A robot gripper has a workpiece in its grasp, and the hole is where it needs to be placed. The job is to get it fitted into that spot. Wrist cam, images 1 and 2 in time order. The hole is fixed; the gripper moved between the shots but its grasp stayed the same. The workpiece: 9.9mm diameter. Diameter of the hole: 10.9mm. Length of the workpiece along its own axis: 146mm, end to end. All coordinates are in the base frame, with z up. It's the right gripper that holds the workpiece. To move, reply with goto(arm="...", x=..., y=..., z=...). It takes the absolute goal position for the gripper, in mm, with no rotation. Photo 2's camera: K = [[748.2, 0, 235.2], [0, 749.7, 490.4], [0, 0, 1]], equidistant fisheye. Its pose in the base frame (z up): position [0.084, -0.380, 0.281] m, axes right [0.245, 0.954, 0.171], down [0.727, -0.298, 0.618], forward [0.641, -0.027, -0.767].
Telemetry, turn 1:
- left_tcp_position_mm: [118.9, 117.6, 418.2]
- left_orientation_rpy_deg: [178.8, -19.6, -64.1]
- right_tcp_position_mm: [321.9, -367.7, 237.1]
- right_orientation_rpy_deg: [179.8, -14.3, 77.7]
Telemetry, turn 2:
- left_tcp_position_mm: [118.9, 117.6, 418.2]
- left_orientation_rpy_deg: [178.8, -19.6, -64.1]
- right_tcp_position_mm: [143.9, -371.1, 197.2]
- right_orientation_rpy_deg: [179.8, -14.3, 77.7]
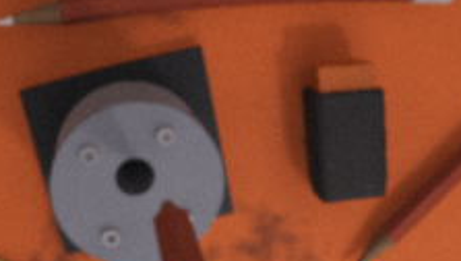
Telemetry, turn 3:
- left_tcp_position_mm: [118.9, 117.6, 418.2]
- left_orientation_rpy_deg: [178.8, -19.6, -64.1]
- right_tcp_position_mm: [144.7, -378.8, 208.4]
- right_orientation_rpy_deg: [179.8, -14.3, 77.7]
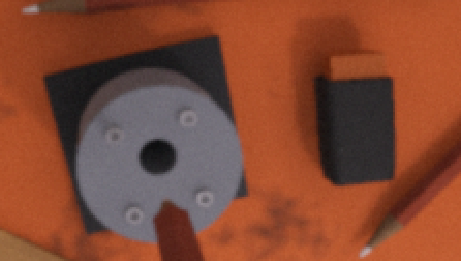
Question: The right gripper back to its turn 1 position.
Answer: goto(arm="right", x=321.9, y=-367.7, z=237.1)
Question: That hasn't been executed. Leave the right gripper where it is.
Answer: goto(arm="right", x=144.7, y=-378.8, z=208.4)
